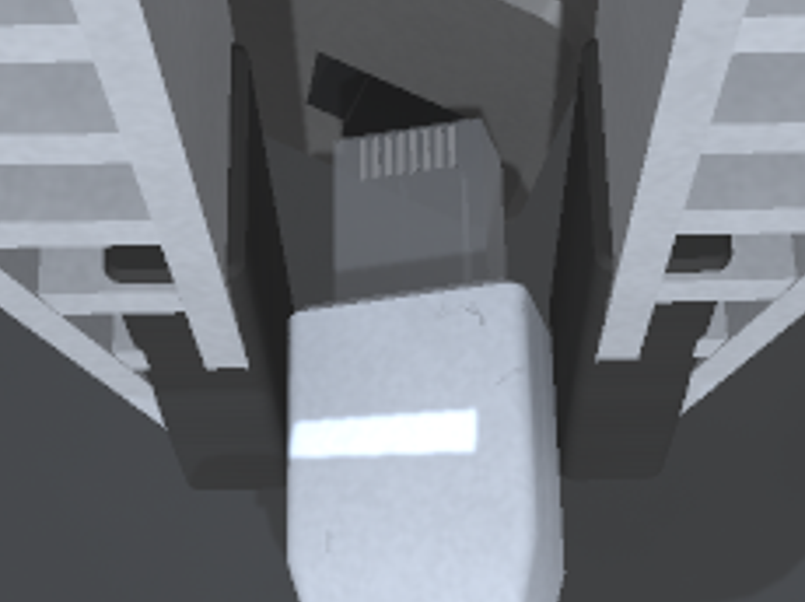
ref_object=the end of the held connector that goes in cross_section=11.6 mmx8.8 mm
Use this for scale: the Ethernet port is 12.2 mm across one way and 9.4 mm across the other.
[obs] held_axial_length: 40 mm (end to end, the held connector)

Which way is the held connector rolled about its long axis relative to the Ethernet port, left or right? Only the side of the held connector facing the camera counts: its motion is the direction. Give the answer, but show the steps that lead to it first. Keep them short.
Across its tip, its midline runs from (347, 160) to (491, 137)
Matched to the Ethernet port, that would run from (344, 142) to (491, 154)
So it's rolled about 25° left
Final answer: Left
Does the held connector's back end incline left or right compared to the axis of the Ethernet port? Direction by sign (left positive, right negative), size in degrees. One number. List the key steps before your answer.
Tip at (418, 149)
30 mm back along its center line: (427, 514)
If it were straight, that would be at (264, 473)
The difference has a component of 165.6 px right
At about 14.22 px/mm, that's 165.6 / 14.22 = 11.6 mm
Its back end leans asin(11.6 / 30) = 23° that way, so its tip points left
Final answer: -23
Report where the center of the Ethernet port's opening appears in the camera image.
(383, 109)
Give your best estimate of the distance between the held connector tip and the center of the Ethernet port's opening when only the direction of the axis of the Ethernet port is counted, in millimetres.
2.6
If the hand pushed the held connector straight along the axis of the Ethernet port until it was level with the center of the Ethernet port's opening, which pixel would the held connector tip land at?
(430, 123)
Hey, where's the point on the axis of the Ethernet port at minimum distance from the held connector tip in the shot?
(371, 134)
